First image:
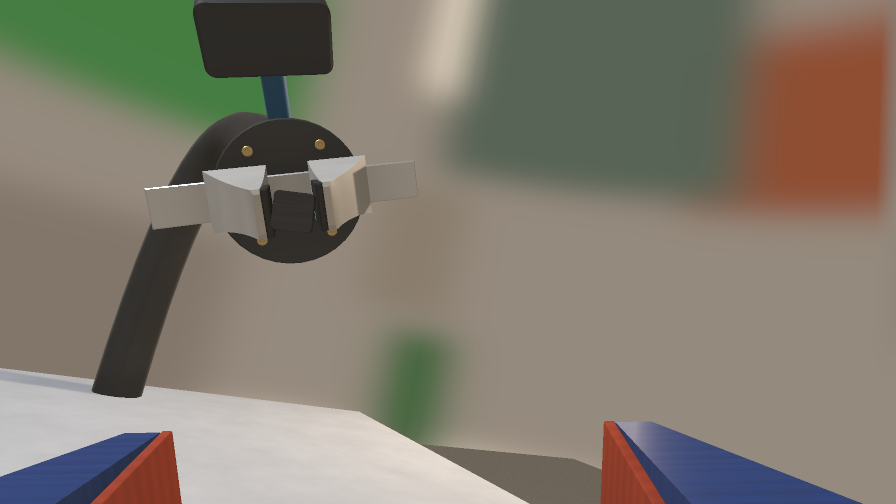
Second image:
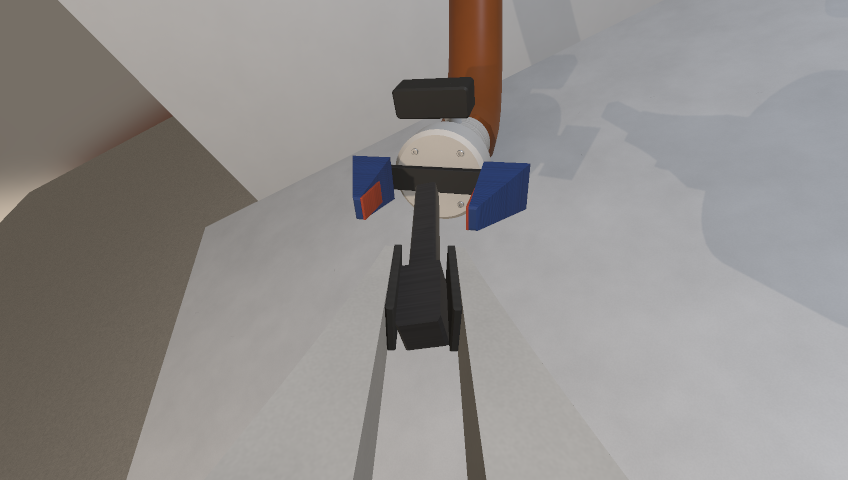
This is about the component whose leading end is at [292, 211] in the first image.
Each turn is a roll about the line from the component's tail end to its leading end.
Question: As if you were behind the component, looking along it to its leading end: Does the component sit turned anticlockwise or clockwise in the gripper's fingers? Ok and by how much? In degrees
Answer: 14.0° anticlockwise

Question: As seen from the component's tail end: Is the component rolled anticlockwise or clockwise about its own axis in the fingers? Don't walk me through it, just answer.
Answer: Anticlockwise

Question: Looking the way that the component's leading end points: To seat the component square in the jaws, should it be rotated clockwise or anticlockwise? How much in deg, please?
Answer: 14.0° clockwise

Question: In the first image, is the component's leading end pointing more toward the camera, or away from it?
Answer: Toward

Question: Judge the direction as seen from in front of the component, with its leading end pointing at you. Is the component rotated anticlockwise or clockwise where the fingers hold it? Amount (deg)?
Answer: 14.0° clockwise
